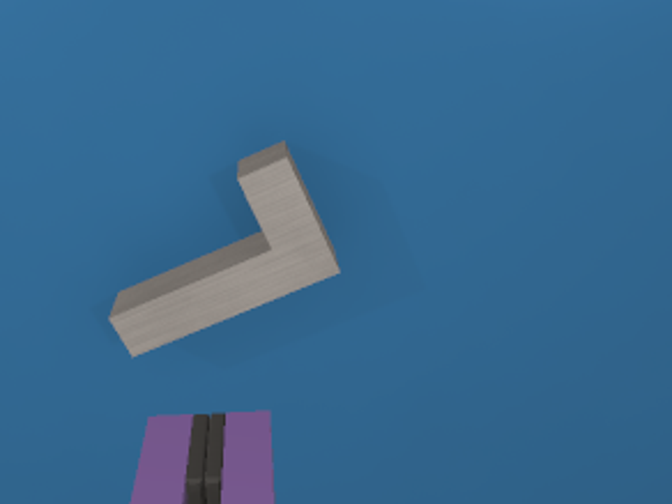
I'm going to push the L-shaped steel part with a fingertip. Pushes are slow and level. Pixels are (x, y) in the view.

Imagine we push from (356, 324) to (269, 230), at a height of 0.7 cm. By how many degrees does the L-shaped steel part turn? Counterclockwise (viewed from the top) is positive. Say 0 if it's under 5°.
30
